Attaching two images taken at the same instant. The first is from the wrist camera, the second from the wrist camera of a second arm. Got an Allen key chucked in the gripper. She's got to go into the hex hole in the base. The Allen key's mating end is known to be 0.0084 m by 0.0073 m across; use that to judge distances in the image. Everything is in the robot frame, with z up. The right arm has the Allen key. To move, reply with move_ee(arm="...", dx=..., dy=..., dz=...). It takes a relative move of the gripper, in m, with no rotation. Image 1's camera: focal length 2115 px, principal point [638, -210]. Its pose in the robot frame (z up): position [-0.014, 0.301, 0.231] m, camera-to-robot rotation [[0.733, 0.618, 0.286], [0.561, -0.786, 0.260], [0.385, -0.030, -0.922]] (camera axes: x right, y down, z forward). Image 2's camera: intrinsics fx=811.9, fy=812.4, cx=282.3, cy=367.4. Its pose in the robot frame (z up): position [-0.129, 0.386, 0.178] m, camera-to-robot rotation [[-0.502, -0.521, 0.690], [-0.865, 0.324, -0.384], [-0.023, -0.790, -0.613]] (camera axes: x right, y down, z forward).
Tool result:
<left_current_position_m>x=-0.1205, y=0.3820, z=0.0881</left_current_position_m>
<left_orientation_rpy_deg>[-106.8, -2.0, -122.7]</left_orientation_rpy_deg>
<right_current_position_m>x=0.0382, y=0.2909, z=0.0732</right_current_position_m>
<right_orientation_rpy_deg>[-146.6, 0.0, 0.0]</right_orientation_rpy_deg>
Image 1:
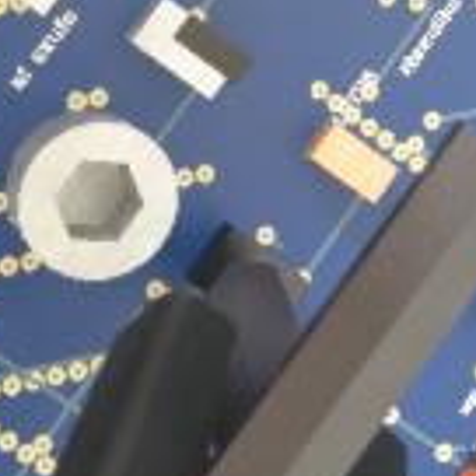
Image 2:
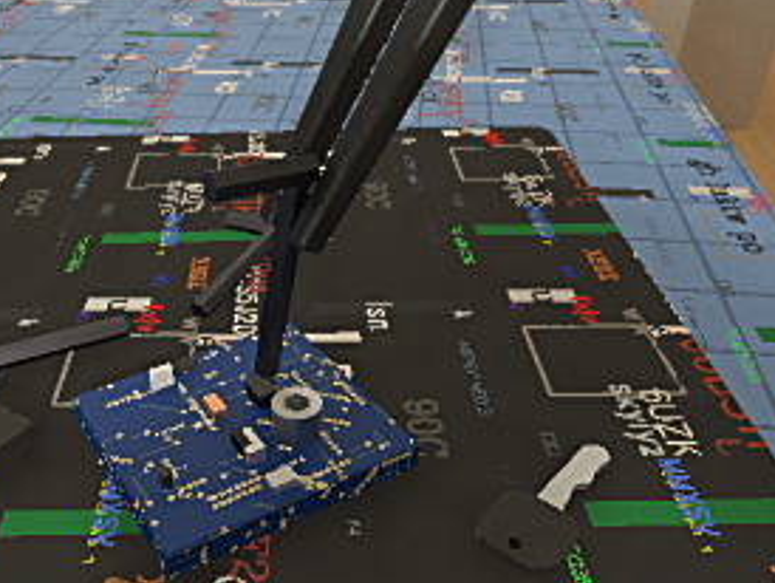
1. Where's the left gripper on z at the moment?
0.0881 m
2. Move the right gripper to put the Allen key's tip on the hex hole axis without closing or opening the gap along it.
move_ee(arm="right", dx=-0.0177, dy=-0.0005, dz=0.0000)
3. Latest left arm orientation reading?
[-106.8, -2.0, -122.7]
